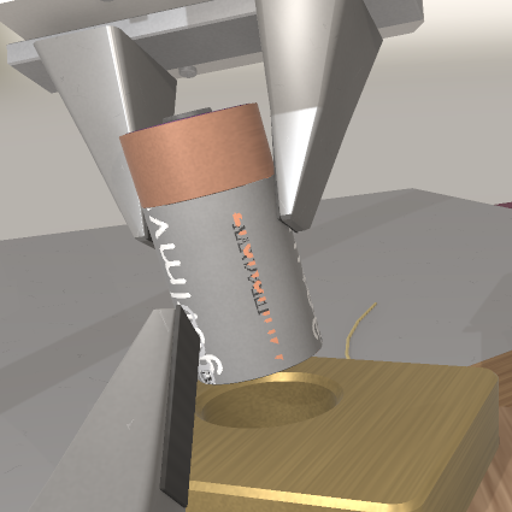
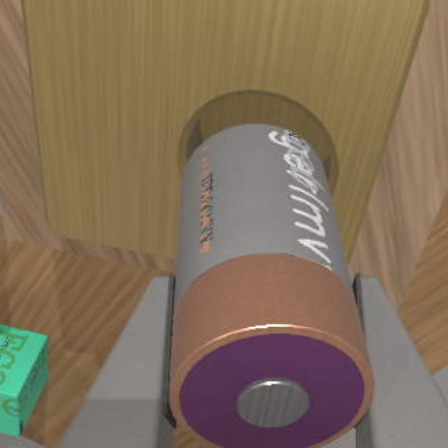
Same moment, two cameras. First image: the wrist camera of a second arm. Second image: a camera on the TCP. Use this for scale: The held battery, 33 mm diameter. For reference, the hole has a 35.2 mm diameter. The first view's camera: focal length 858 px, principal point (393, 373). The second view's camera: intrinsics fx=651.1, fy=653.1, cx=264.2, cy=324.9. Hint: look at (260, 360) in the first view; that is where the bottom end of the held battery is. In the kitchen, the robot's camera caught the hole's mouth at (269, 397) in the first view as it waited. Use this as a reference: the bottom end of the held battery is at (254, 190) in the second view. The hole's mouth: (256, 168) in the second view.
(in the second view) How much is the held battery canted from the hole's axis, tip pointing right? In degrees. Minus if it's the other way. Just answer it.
-10

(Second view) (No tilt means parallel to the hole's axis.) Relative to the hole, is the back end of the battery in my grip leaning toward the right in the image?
Yes

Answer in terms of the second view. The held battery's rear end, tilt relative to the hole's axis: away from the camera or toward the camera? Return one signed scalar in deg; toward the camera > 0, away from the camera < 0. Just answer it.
3

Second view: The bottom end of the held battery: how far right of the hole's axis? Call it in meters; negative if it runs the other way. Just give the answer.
0.0006

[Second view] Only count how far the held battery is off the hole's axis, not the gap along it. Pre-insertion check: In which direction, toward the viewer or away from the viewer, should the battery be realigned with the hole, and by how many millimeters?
Away from the viewer, 1.0 mm
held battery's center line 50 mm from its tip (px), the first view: (202, 165)
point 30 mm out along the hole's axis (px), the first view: (257, 286)
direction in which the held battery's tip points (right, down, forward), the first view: [0.23, 0.92, 0.31]
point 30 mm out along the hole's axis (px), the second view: (237, 245)
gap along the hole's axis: 0.0107 m
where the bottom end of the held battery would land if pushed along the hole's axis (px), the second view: (260, 165)
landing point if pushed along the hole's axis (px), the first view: (265, 399)
